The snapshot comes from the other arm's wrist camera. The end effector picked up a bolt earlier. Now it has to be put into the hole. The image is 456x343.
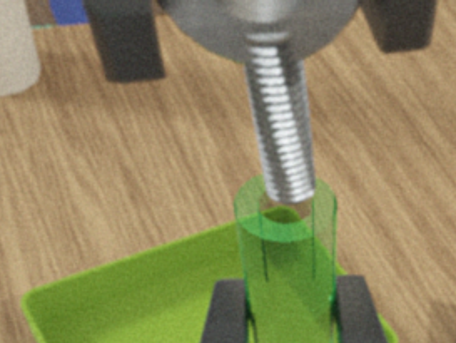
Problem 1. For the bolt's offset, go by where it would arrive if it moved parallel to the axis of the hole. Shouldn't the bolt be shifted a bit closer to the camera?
No
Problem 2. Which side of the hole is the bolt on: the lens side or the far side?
the lens side
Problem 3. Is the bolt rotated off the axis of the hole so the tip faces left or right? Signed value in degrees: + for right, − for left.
+4
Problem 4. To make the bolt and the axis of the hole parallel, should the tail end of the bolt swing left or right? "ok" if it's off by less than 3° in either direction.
Right
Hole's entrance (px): (285, 204)
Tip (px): (291, 188)
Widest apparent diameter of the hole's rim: 56 px
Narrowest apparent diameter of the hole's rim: 39 px
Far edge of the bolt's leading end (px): (290, 171)
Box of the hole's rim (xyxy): [257, 185, 313, 223]
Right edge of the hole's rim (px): (313, 203)
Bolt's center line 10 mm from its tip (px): (277, 93)
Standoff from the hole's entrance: 5.7 mm
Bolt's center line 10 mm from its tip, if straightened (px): (287, 92)
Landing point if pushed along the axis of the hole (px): (293, 232)
